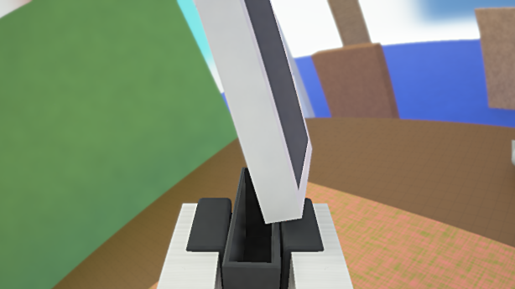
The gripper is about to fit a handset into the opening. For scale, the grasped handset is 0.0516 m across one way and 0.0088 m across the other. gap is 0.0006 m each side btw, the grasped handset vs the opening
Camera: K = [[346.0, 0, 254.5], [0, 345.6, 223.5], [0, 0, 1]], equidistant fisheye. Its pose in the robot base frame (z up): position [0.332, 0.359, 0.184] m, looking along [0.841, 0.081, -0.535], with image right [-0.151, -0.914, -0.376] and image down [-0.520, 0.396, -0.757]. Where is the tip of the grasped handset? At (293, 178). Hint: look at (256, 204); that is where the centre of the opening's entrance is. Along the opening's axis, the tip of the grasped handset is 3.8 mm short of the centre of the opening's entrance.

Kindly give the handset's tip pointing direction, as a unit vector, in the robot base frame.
[-0.11, 0.12, -0.99]
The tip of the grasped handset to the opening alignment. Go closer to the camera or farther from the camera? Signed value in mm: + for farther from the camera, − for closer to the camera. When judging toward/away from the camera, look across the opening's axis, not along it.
-10.3
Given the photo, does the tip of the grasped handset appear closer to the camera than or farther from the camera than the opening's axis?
farther
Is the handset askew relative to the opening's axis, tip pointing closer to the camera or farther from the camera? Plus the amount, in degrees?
closer, 3°
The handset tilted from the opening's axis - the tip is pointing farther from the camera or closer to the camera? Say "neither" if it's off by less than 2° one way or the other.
closer
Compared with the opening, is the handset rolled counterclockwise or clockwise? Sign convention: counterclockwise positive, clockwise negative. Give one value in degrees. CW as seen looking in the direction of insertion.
-9
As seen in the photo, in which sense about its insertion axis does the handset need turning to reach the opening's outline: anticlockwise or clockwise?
anticlockwise
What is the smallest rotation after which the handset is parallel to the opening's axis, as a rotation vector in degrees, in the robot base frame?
[16, -6, -2]
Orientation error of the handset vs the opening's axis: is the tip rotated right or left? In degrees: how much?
right, 17°
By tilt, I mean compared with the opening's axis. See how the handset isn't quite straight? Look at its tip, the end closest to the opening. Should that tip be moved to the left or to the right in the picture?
Left
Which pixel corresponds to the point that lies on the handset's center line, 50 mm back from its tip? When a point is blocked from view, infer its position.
(246, 13)
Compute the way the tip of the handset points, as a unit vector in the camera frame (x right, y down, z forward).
[0.28, 0.85, 0.45]
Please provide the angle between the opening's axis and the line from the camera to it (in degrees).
62°
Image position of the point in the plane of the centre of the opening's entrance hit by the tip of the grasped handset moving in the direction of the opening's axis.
(293, 189)
